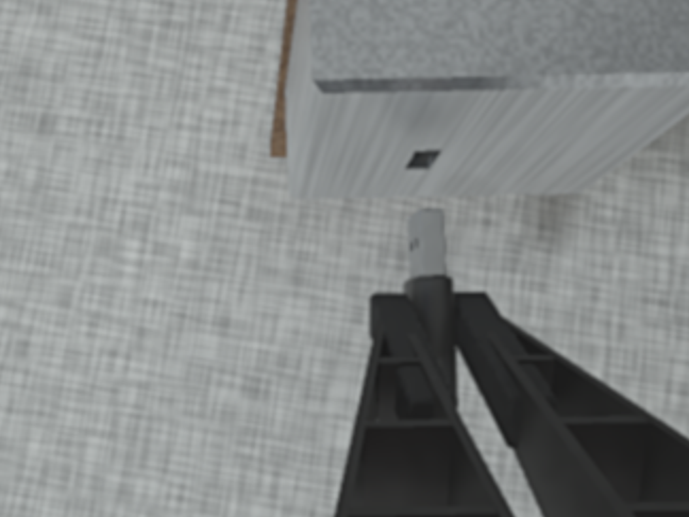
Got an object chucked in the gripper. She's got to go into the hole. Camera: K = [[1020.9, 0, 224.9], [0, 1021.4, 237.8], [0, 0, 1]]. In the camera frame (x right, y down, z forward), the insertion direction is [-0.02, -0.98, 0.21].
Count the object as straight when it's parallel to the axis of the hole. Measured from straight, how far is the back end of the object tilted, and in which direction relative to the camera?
5°, away from the camera
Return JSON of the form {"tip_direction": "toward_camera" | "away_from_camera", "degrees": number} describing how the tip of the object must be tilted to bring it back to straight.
{"tip_direction": "away_from_camera", "degrees": 5}
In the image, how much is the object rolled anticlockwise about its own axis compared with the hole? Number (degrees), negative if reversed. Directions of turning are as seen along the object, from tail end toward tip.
0
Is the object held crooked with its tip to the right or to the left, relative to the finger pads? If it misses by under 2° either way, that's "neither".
neither
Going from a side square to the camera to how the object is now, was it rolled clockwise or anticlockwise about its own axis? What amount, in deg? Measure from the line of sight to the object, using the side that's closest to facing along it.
clockwise, 11°
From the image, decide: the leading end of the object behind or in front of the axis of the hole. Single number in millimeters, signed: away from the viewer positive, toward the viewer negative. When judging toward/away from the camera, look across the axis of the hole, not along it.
+2.0
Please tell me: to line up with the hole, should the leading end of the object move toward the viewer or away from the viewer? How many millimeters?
toward, 2.0 mm
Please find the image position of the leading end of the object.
(424,213)
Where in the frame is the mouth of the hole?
(422,160)
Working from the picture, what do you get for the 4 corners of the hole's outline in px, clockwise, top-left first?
(415,150), (442,150), (429,169), (404,169)
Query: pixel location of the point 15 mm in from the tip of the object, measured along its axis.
(428,295)
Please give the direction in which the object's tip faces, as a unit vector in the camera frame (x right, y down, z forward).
[-0.02, -0.99, 0.12]
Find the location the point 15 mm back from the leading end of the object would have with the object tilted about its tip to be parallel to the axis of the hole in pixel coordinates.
(429,294)
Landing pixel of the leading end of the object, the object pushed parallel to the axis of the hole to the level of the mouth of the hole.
(421,163)
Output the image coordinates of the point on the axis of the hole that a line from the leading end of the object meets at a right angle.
(425,210)
